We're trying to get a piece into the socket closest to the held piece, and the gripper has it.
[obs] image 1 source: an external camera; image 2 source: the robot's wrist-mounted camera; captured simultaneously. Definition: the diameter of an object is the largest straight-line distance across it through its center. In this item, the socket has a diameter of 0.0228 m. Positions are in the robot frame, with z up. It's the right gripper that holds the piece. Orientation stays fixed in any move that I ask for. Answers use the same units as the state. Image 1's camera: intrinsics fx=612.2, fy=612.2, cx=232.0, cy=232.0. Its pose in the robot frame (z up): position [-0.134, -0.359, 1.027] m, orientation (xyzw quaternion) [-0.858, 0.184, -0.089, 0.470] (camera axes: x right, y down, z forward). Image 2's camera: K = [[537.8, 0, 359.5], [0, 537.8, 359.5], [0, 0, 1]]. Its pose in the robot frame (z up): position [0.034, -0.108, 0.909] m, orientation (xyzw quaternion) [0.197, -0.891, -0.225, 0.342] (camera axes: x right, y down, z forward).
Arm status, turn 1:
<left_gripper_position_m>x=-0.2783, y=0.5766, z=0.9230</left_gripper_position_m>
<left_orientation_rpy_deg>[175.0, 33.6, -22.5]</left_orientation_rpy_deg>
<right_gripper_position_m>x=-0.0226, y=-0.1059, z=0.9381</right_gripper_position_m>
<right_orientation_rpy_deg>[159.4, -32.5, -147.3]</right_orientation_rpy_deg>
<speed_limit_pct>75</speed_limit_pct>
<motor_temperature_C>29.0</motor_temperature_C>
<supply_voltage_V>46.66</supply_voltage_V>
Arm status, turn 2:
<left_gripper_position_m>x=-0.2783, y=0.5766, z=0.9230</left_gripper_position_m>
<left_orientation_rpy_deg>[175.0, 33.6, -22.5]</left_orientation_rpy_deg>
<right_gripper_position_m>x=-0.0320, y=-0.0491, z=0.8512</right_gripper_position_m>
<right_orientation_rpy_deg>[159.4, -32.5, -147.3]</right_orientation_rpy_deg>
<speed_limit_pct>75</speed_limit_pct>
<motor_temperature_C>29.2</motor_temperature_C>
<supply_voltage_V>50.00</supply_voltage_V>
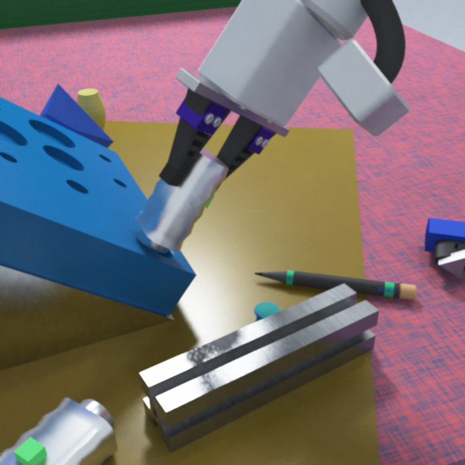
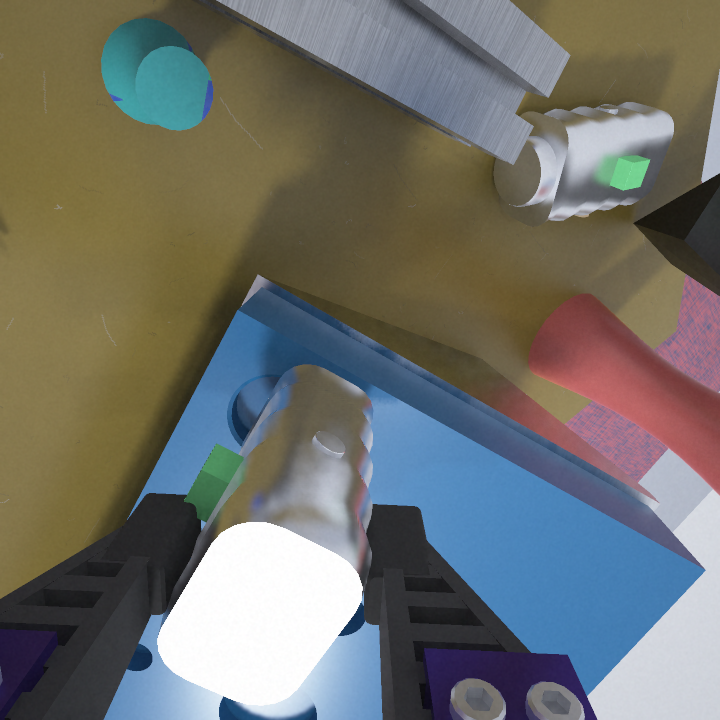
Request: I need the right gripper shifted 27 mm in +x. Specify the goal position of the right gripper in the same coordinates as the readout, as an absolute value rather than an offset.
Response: x=-0.0050, y=-0.0491, z=0.8512
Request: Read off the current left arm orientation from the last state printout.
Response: [175.0, 33.6, -22.5]
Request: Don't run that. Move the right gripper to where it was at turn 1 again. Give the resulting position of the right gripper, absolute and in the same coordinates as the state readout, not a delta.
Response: x=-0.0226, y=-0.1059, z=0.9381
